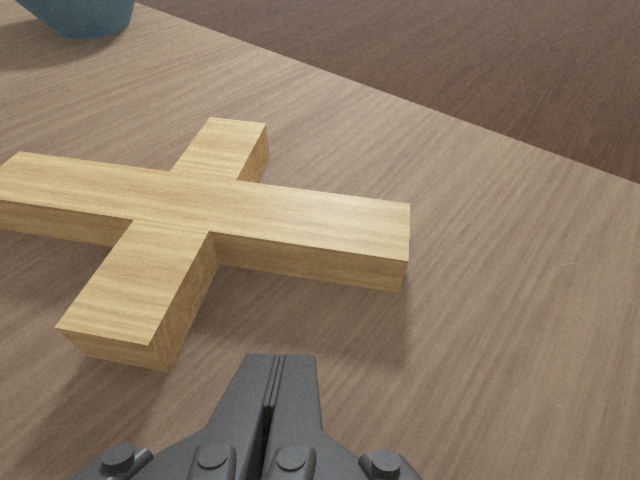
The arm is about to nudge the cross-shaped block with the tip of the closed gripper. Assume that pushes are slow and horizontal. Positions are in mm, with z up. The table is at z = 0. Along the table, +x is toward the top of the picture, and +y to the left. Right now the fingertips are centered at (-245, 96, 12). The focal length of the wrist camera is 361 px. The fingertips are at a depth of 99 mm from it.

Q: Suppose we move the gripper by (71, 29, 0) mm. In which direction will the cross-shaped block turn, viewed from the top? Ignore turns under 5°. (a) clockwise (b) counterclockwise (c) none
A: b

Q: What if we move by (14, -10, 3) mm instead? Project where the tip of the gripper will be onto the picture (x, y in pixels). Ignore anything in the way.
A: (316, 333)
